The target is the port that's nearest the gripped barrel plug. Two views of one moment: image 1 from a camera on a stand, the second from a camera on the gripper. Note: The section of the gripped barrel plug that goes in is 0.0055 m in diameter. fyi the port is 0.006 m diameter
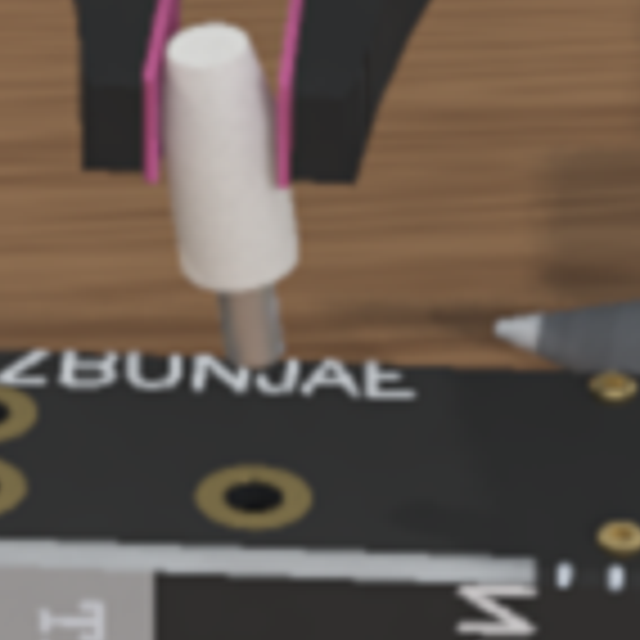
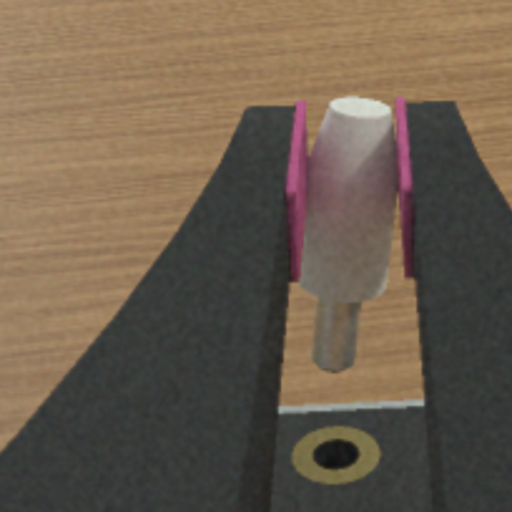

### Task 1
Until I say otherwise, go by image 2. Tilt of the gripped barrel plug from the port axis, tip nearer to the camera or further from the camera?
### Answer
Nearer

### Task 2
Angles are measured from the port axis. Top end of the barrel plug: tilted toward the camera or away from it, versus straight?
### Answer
Away

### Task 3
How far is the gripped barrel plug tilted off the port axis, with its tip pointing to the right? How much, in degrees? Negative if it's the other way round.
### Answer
-8

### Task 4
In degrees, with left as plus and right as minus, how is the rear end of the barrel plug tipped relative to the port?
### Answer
-8°

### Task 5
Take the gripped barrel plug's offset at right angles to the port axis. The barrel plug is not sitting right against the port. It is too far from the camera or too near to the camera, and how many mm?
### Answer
Too near to the camera, by 2 mm.

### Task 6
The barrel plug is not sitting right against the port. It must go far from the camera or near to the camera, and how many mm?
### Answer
Far from the camera, by 2 mm.
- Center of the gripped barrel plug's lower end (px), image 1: [255, 358]
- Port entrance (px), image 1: [253, 497]
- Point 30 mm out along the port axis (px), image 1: [256, 213]
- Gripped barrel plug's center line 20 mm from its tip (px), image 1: [227, 172]
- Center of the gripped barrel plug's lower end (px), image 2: [332, 364]
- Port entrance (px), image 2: [336, 454]
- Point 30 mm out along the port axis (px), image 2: [327, 240]
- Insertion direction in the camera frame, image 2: [0.03, 0.95, 0.30]
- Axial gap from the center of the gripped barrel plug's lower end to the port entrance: 14 mm
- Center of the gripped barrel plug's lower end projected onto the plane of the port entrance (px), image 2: [336, 463]
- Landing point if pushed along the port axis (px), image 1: [254, 488]

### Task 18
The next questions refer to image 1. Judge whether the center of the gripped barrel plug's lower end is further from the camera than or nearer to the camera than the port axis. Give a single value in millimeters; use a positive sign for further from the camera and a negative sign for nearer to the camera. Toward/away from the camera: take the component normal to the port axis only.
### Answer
2
